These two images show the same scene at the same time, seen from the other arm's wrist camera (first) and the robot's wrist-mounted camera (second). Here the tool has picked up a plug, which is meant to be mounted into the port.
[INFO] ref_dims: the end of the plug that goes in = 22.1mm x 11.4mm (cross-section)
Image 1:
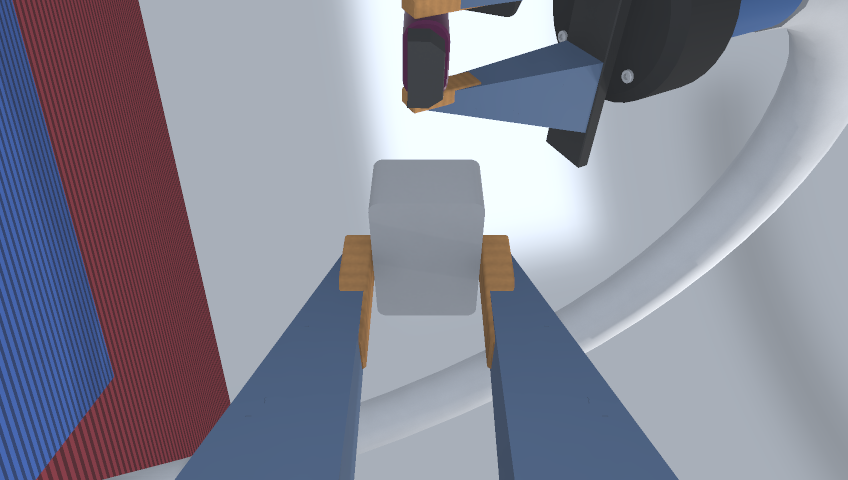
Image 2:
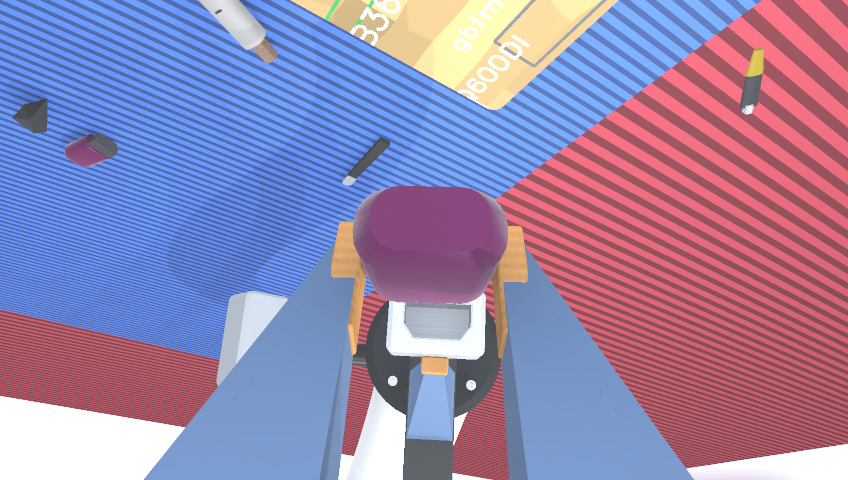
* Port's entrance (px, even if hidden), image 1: (427, 216)
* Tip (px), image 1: (425, 76)
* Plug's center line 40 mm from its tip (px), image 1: (425, 23)
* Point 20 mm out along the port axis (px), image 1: (427, 165)
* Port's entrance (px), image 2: (437, 320)
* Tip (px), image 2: (429, 279)
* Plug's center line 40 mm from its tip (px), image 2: (430, 227)
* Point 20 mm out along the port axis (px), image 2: (438, 311)
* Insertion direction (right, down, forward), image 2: [0.00, 0.29, 0.96]
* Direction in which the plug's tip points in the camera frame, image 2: [0.00, 0.29, 0.96]
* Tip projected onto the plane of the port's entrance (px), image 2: (428, 318)
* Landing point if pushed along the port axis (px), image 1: (425, 205)
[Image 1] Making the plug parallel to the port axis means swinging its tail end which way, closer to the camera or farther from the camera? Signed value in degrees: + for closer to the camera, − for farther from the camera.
0.0
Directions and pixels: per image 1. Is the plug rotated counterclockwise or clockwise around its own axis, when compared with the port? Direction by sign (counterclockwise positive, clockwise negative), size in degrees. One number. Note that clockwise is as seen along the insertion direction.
1.5
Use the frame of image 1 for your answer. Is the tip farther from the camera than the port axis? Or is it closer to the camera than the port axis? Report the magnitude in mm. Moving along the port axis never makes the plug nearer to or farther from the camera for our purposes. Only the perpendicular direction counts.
Closer, 3.3 mm
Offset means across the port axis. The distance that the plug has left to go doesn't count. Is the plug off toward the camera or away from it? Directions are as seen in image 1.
toward
